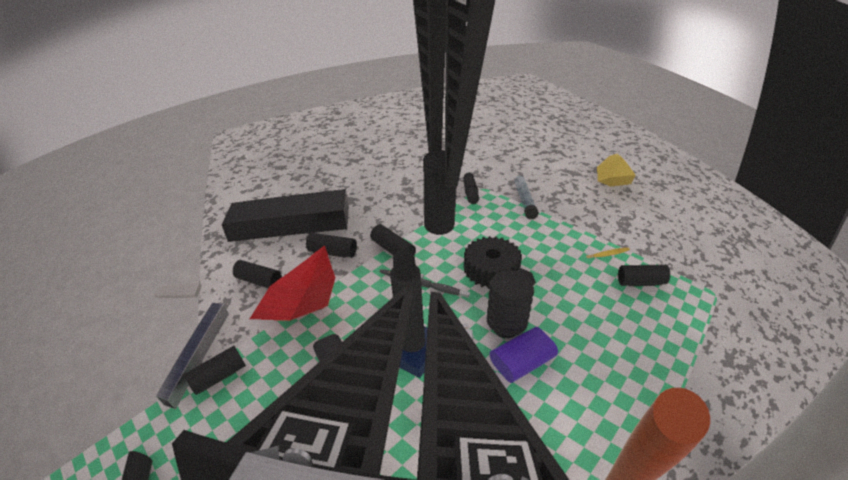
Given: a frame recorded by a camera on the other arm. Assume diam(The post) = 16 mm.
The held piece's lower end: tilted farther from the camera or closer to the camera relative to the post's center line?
Farther
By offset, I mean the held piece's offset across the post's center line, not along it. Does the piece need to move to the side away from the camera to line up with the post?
No
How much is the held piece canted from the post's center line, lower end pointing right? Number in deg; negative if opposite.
-2
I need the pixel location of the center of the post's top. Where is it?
(402, 246)
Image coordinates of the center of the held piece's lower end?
(439, 224)
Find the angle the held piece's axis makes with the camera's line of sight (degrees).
48
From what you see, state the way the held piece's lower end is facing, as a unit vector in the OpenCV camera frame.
[0.01, 0.72, 0.70]
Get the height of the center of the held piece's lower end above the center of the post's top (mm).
6
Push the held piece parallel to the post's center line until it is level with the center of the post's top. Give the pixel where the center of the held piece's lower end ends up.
(439, 232)
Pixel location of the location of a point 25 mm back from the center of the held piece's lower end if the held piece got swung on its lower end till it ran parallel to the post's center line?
(438, 191)
